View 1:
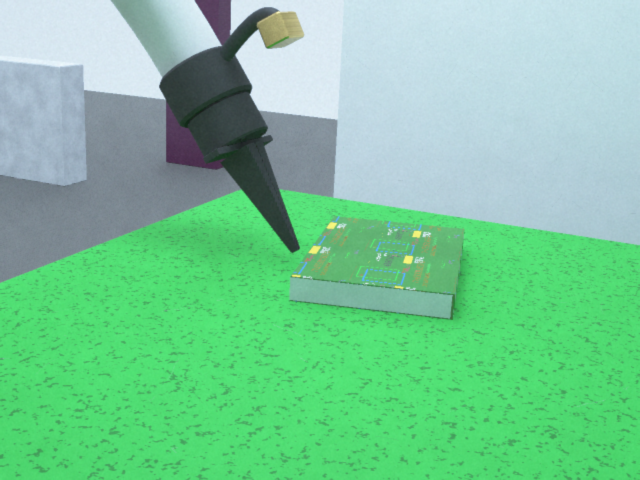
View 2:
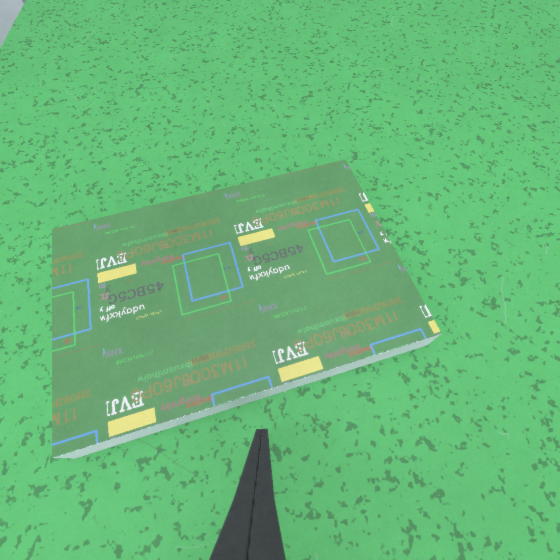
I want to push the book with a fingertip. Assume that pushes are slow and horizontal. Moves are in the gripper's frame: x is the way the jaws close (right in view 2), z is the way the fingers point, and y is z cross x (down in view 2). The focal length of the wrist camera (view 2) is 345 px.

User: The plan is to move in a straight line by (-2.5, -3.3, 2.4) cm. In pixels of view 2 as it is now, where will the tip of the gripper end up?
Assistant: (214, 352)

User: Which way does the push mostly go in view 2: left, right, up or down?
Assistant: up

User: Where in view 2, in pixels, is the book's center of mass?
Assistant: (232, 285)

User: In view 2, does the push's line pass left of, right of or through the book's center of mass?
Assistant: Left of it

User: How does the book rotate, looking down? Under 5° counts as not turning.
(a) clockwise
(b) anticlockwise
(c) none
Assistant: a

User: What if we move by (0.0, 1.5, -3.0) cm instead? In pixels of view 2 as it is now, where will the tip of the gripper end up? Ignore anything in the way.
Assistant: (260, 512)

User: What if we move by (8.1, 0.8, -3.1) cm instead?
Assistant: (466, 495)
